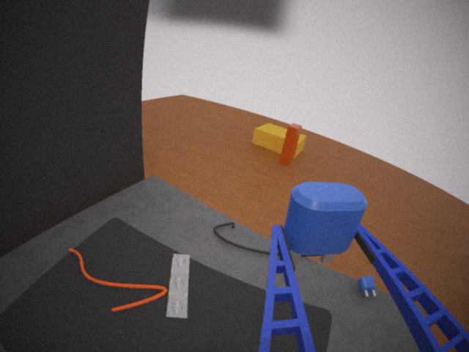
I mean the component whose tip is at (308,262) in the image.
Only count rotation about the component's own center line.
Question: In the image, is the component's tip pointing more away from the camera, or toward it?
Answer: away

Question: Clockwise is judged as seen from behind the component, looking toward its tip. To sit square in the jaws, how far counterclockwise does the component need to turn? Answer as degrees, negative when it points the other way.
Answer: 0

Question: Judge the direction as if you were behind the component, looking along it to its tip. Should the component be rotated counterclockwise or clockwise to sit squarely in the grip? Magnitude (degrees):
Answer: 0 deg
